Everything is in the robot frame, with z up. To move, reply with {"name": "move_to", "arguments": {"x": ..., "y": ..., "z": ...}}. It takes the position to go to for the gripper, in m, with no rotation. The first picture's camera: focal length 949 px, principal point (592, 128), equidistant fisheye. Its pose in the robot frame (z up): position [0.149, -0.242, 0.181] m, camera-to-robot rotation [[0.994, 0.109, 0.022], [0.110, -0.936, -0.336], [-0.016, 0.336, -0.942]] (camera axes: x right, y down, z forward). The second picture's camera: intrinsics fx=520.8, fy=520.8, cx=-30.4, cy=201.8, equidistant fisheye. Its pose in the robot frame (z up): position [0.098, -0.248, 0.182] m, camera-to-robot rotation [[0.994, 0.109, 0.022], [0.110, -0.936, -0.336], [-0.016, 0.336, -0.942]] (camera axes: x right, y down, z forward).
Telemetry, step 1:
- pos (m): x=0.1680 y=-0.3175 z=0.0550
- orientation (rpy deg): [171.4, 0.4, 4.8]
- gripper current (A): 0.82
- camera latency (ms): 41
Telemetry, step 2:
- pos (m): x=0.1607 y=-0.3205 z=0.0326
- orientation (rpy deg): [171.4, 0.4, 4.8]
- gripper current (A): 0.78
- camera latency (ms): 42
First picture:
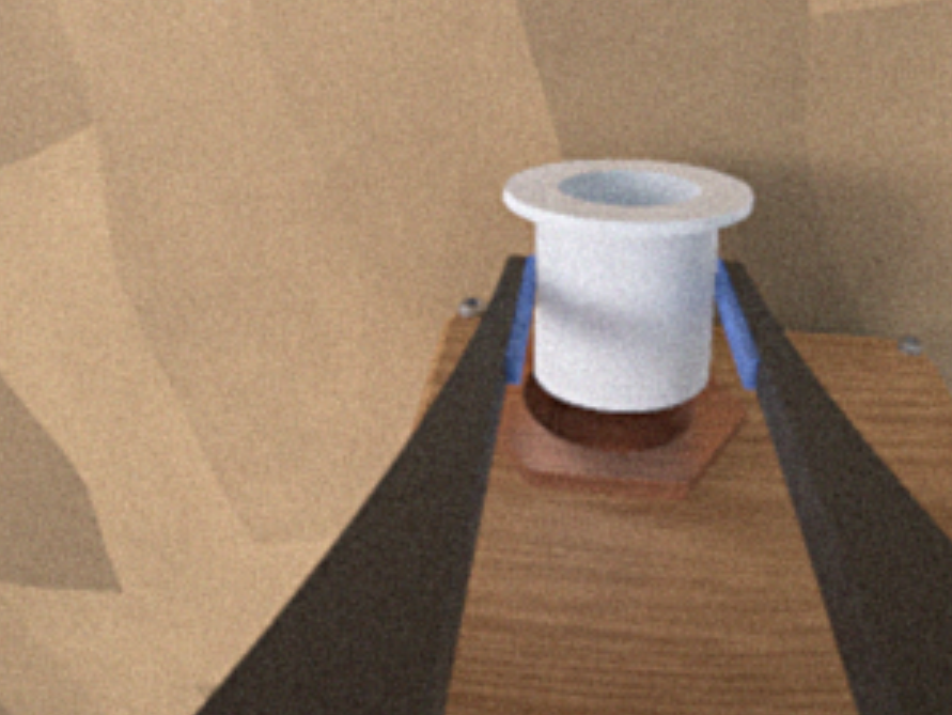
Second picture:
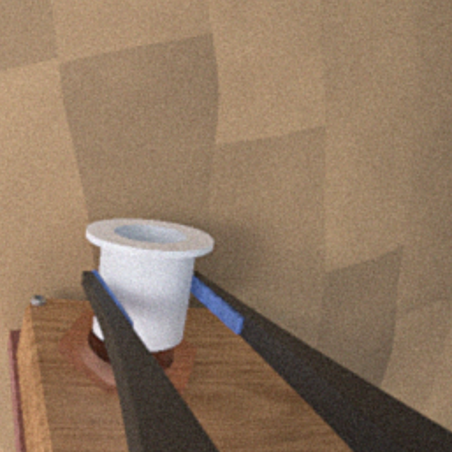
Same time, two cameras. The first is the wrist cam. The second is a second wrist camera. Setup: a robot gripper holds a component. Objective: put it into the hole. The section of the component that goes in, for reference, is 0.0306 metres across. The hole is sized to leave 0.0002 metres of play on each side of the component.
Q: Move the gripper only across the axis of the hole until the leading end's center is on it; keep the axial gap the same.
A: {"name": "move_to", "arguments": {"x": 0.1591, "y": -0.3205, "z": 0.0350}}
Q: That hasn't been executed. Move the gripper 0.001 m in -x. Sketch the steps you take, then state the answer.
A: Now at x=0.1607 y=-0.3205 z=0.0326
Move by x=-0.0010 y=0.0000 z=0.0000
x: 0.1607 - 0.0010 = 0.1597
y: -0.3205 + 0.0000 = -0.3205
z: 0.0326 + 0.0000 = 0.0326
Answer: {"name": "move_to", "arguments": {"x": 0.1597, "y": -0.3205, "z": 0.0326}}
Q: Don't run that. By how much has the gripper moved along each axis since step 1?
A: x=-0.0073 y=-0.0030 z=-0.0224
